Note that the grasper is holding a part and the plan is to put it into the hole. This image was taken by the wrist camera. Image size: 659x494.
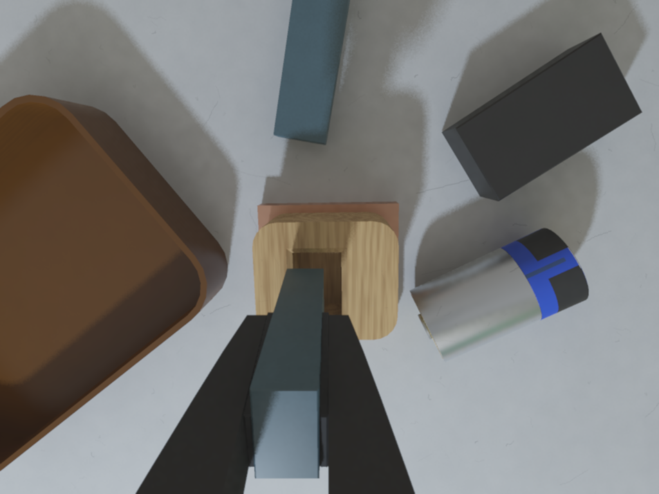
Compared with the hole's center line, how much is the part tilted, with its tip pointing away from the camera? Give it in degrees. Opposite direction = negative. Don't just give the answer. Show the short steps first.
If it were straight, the part would be seen about 19° from end-on
It's seen about 22° from end-on
Its back end leans 22 - 19 = 3° away from the camera, so its tip points towards the camera
Answer: -3
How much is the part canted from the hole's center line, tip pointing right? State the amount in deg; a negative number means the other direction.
-3
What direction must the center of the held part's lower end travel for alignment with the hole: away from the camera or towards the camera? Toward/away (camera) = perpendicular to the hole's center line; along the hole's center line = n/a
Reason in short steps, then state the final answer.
Tip at (305, 295), hole at (317, 287)
Gap along the axis ≈ 2.2 mm
Pushed straight in, it lands at (306, 293)
Its miss has a component of 8.6 px away from the camera
Scale that way ≈ 2.59 px/mm
Offset = 8.6 / 2.59 = 3.3 mm
Answer: Towards
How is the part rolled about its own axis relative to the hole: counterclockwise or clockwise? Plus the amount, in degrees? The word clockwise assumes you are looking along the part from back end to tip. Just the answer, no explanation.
1° clockwise
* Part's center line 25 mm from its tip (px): (301, 325)
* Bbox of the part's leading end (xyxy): [286, 268, 323, 322]
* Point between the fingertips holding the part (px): (299, 333)
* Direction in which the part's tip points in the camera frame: [0.00, -0.26, 0.96]
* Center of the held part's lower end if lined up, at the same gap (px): (316, 289)
